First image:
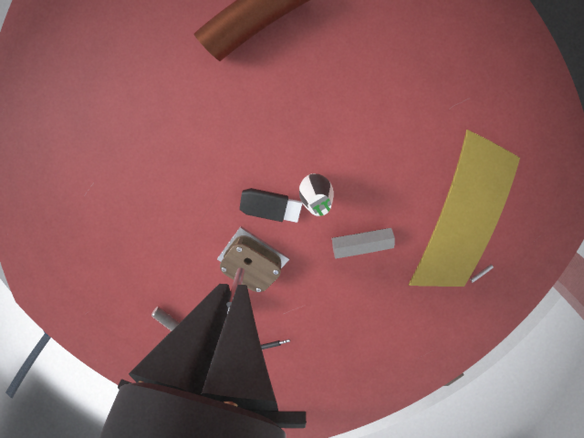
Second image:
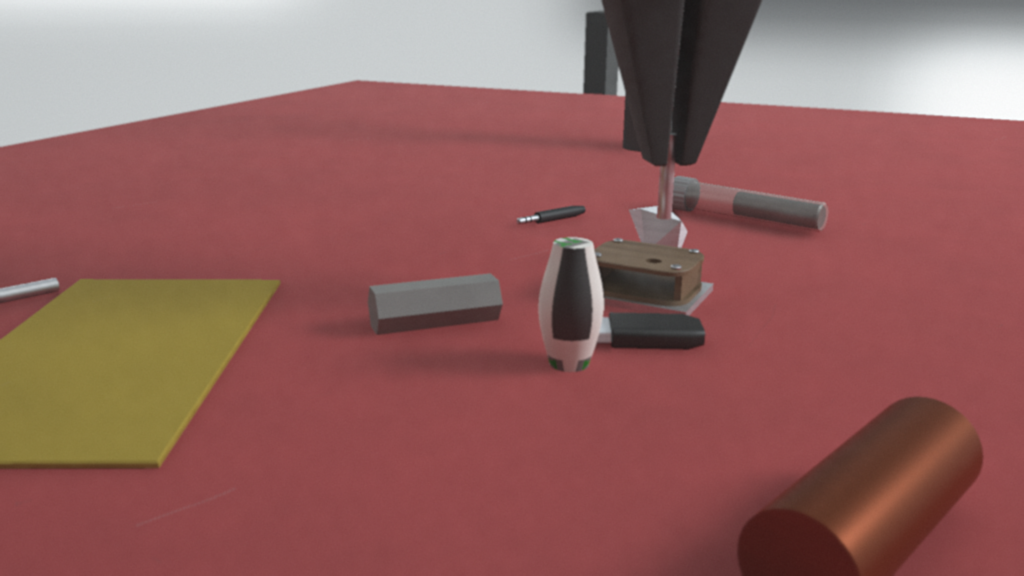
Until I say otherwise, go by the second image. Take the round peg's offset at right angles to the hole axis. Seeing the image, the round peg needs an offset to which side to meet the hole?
The left
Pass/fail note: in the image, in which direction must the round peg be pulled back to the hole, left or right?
Left
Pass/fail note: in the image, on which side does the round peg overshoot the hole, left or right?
Right
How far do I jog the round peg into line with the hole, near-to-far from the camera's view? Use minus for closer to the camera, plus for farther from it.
+5 mm
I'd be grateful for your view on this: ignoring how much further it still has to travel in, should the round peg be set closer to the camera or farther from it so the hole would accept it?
farther
